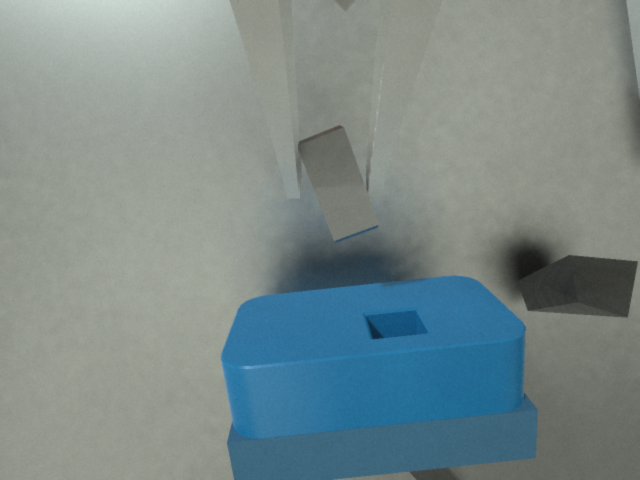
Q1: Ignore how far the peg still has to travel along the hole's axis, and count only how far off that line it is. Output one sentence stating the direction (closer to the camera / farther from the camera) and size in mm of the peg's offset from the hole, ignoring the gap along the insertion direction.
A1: The peg is 12 mm farther from the camera.

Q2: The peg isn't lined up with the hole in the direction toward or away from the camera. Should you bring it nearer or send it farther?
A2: Nearer

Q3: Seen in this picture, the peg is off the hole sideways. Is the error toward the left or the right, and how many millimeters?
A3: Toward the left, 12 mm

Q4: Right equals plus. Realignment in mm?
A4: 12 mm

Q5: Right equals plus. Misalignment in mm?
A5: -12 mm

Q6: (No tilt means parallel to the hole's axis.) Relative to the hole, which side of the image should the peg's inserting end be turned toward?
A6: Left

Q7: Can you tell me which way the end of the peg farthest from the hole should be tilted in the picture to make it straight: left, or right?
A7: Right

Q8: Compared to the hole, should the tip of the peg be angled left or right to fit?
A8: Left.
